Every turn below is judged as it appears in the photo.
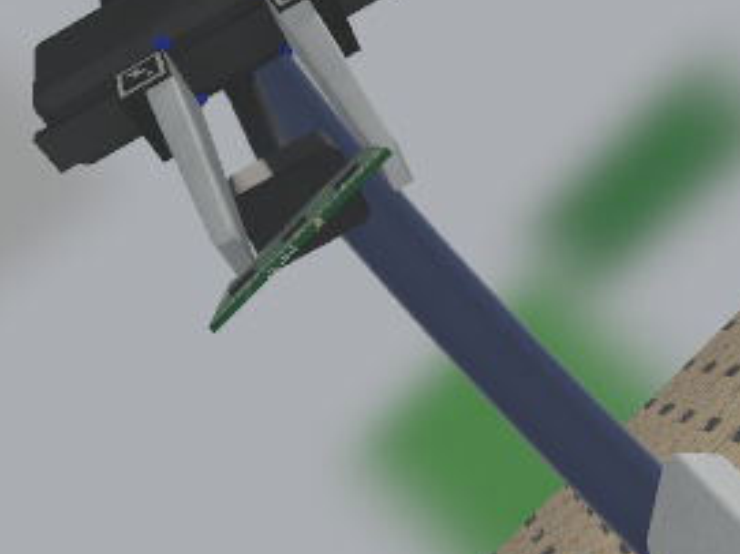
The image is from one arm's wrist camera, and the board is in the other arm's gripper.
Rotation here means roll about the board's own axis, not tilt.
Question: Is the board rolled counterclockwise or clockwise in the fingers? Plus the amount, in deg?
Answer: counterclockwise, 16°

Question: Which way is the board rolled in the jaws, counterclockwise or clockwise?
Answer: counterclockwise
